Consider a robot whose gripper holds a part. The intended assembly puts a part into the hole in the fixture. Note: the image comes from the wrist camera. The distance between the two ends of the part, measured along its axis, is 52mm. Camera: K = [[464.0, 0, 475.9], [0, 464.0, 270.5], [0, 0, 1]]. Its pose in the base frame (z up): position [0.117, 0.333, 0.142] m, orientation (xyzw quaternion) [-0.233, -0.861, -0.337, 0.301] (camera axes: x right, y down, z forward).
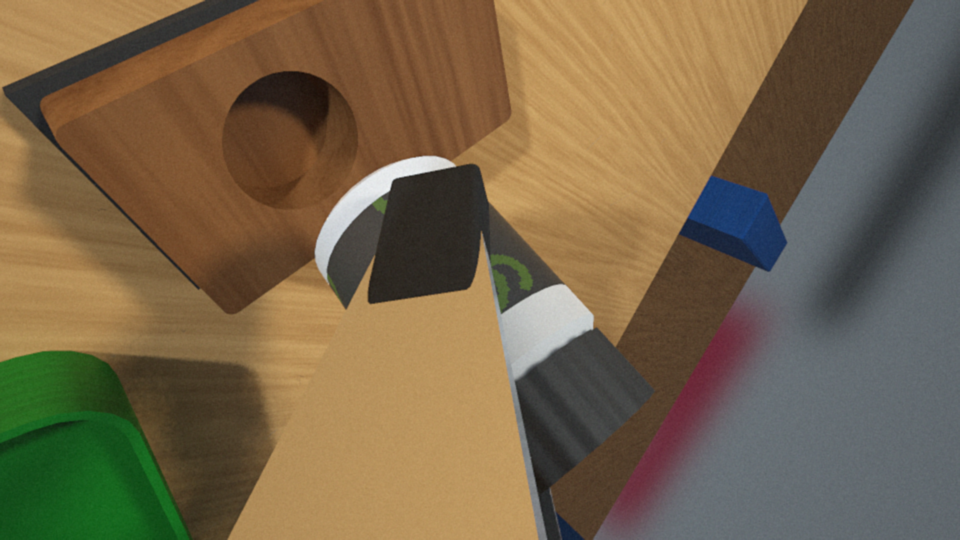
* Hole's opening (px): (296, 144)
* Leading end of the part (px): (389, 218)
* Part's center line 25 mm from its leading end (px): (467, 317)
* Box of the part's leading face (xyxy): [320, 158, 448, 269]
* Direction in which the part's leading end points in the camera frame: [-0.60, -0.72, 0.35]

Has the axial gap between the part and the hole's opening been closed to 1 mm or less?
No
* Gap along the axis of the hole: 42.1 mm
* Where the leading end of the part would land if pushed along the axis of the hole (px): (291, 153)
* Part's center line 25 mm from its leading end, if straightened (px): (478, 277)
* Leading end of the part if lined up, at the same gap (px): (396, 206)

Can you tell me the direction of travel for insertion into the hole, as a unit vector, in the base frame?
[0.00, 0.00, -1.00]

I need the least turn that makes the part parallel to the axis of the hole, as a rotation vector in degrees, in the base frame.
[20, -8, 0]

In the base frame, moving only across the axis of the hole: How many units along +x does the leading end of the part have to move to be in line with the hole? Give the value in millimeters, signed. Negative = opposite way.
-2.2

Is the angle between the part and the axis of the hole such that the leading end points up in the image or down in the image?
Up

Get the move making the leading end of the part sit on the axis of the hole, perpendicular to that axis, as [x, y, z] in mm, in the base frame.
[-2.2, -1.2, 0.0]

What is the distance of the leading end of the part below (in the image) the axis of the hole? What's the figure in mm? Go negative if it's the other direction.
+1.7

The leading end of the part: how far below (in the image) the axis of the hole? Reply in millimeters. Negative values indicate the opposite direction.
+1.7

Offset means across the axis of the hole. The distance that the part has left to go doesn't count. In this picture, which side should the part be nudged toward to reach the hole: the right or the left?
It should be nudged toward the right.
